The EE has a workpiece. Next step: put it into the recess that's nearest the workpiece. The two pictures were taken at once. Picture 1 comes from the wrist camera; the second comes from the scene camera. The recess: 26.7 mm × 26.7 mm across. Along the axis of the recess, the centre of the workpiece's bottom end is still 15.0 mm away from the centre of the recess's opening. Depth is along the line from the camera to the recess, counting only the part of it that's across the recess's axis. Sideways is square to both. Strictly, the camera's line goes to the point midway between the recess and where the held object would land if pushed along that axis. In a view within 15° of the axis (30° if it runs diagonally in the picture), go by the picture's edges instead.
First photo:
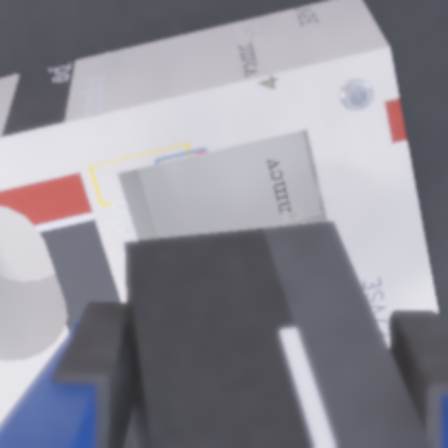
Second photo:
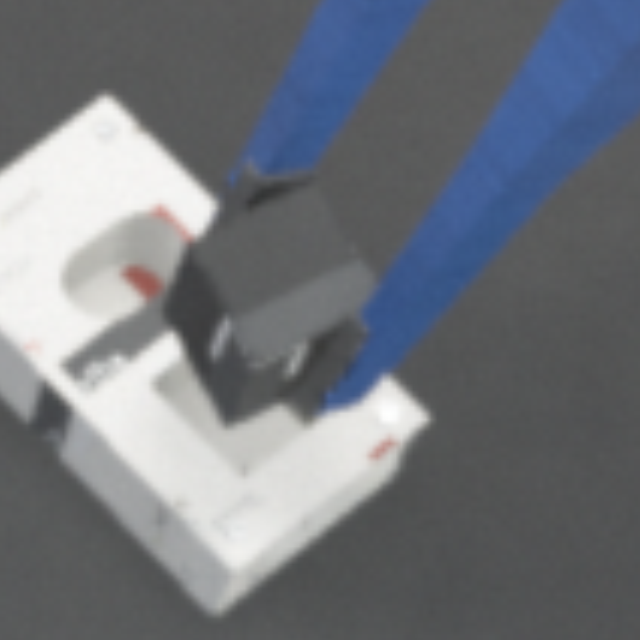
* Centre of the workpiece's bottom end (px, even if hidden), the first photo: [226, 305]
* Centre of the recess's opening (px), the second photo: [246, 390]
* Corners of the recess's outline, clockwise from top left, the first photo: [116, 173], [307, 128], [342, 287], [164, 327]
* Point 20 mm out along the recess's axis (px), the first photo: [246, 327]
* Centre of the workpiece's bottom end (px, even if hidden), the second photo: [254, 342]
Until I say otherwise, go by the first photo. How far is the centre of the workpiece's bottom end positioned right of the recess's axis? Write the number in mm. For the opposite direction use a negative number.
-2
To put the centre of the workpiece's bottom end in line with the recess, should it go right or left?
Right
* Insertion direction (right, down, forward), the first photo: [-0.04, -0.34, 0.94]
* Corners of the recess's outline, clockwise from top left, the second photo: [146, 381], [249, 302], [346, 399], [242, 480]
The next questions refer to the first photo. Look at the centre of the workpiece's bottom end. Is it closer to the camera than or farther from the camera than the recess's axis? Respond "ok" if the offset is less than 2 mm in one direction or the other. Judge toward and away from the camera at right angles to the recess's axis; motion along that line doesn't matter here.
ok
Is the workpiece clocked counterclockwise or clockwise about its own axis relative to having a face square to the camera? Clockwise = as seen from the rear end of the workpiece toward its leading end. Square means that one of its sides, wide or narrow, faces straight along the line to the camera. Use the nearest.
Clockwise
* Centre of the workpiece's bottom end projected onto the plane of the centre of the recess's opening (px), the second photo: [237, 382]
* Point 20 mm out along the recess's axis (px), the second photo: [268, 336]
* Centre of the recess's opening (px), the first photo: [233, 231]
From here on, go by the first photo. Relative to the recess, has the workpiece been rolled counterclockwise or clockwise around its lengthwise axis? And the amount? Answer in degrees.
Clockwise, 13 degrees
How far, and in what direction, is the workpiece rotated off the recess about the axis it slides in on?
13 degrees clockwise
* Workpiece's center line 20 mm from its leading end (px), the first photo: [260, 441]
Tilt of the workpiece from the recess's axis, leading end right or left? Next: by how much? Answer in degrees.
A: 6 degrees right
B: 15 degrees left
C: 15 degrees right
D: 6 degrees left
D
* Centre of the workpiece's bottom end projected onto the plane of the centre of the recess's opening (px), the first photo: [218, 235]
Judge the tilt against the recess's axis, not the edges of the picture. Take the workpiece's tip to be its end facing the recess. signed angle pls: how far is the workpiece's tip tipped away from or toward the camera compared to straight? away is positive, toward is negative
-7°
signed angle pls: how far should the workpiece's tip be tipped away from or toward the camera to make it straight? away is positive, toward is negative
+7°
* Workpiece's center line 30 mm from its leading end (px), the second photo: [282, 280]
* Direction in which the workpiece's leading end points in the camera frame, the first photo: [-0.16, -0.44, 0.89]
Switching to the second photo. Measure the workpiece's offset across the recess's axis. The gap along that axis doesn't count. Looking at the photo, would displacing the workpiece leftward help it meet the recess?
No
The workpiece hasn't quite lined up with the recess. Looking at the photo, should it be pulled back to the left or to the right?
It should be pulled back to the right.
